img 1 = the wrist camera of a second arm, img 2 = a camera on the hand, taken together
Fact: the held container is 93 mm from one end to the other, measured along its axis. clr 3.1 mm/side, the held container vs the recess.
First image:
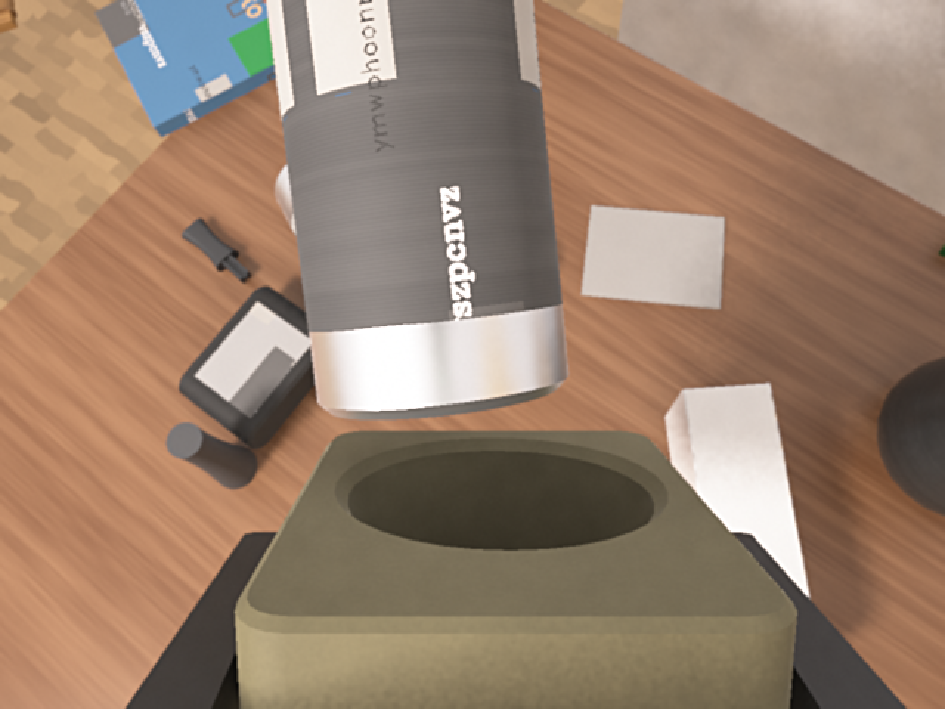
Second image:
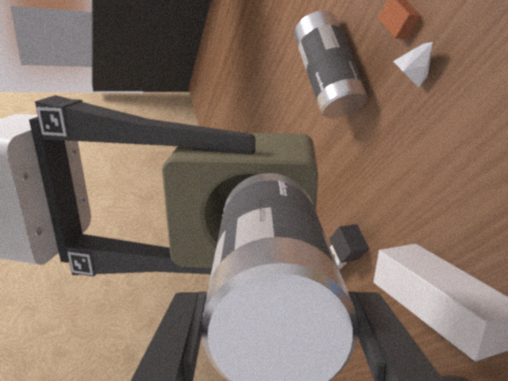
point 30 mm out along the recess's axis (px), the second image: (244, 250)
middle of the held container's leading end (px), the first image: (444, 397)
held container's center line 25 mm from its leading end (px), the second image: (270, 236)
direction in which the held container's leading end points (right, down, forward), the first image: [0.11, 0.99, 0.09]
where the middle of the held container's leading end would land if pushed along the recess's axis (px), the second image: (269, 204)
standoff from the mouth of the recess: 12.0 mm
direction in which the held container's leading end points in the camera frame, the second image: [0.02, -0.30, 0.95]
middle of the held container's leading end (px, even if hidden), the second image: (268, 215)
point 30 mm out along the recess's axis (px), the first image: (501, 298)
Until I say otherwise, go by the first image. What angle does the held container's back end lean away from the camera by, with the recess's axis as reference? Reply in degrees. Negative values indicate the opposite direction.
5
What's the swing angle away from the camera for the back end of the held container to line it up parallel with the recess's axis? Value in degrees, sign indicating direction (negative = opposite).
-5
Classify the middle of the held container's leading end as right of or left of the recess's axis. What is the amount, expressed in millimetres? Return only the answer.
9.2 mm left
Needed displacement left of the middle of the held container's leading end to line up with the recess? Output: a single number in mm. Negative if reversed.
-9.2
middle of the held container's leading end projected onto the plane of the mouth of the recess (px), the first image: (445, 464)
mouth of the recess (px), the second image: (250, 219)
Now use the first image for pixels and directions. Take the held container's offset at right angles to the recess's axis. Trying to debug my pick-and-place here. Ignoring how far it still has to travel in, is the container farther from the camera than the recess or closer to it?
Farther
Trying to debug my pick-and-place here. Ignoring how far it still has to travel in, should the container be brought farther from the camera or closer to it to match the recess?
Closer
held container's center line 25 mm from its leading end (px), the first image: (428, 251)
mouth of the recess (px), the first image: (499, 482)
